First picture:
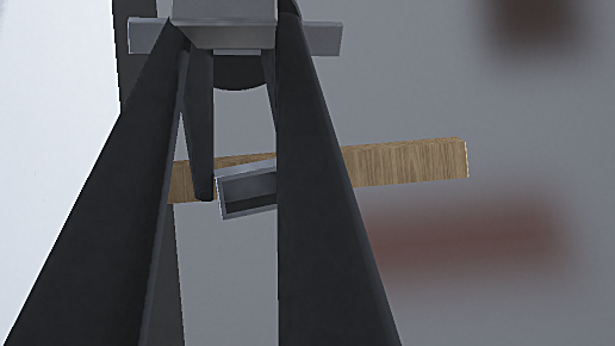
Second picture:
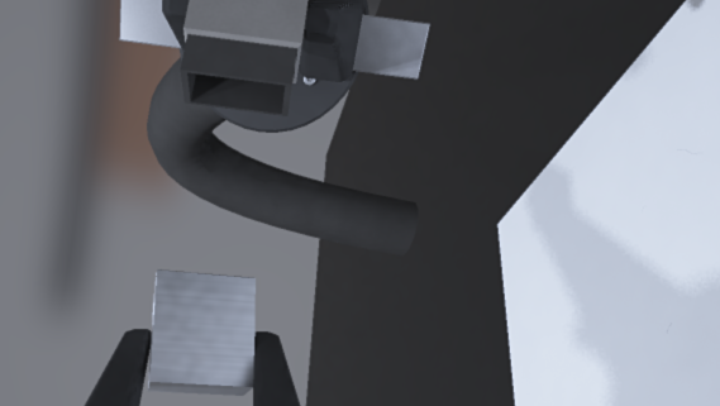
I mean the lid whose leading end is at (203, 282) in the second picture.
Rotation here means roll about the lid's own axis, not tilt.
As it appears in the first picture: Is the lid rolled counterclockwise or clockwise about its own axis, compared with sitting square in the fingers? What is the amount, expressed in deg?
counterclockwise, 10 degrees

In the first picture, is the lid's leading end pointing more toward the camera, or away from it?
toward
